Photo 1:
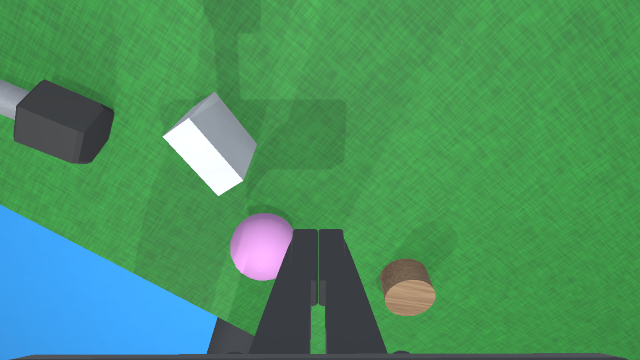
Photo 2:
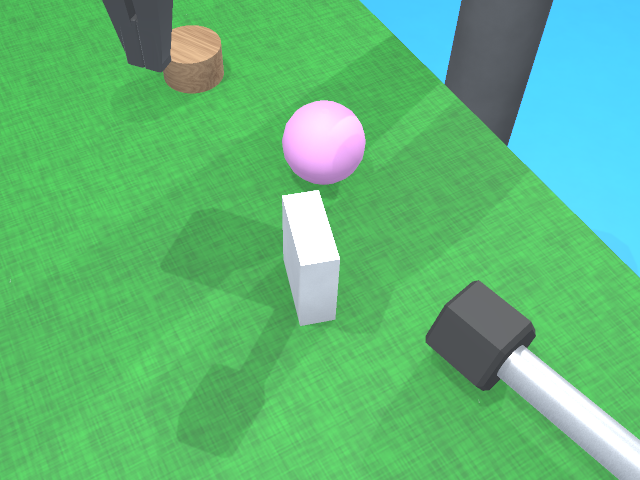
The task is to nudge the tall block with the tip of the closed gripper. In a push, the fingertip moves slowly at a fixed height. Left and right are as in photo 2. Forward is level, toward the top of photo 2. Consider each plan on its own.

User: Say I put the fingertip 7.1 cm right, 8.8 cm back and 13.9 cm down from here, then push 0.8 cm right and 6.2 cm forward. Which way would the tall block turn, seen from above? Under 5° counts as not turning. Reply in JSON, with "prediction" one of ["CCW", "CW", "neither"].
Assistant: {"prediction": "neither"}

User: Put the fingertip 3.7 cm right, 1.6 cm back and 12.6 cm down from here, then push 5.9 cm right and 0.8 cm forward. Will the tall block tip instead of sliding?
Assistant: Yes

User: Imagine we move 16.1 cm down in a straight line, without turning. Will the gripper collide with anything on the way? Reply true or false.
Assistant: false

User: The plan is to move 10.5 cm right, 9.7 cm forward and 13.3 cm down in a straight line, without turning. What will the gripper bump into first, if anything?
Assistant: The ball

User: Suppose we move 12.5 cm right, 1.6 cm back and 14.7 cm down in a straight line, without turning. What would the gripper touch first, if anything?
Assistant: The tall block
